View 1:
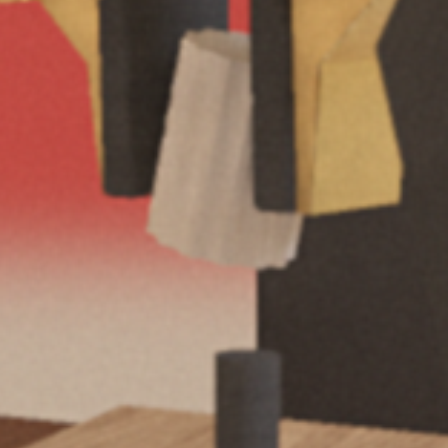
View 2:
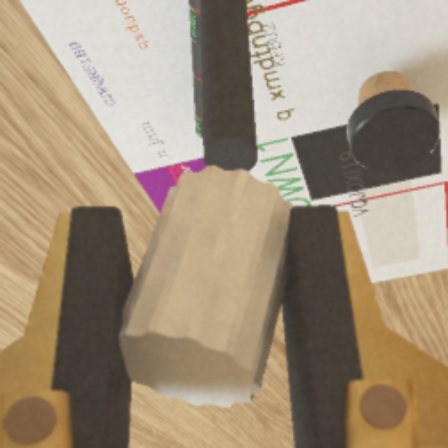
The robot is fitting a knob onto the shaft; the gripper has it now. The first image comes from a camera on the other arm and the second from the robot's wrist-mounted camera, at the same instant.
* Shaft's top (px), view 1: (246, 354)
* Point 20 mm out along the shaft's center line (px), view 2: (236, 271)
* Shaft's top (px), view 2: (230, 158)
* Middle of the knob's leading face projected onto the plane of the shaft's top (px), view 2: (230, 134)
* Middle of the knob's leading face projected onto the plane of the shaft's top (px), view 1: (220, 359)
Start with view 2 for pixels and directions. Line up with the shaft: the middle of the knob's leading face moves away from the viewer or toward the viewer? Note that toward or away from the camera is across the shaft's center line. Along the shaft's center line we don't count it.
Away
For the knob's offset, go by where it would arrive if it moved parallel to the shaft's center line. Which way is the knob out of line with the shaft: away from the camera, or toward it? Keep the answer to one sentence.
It is out of line toward the camera.
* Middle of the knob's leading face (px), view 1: (219, 241)
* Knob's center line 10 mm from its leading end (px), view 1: (236, 161)
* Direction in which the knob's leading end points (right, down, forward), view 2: [0.20, -0.84, 0.51]
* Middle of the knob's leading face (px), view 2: (234, 214)
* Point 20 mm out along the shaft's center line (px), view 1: (246, 189)
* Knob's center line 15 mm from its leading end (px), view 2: (204, 310)
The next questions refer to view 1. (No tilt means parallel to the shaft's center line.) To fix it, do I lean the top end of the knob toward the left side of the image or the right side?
Left side
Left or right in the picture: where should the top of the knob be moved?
Left
